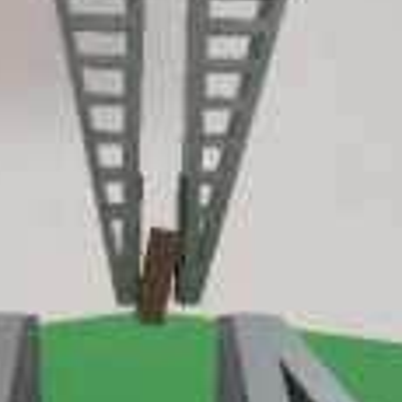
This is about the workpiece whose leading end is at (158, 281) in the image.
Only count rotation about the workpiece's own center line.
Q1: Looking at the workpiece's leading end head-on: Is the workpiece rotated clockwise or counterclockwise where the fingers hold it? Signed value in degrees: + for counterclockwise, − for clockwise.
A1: -10
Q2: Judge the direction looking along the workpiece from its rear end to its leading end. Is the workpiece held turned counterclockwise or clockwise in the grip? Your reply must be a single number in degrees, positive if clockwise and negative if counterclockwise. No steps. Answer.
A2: -10
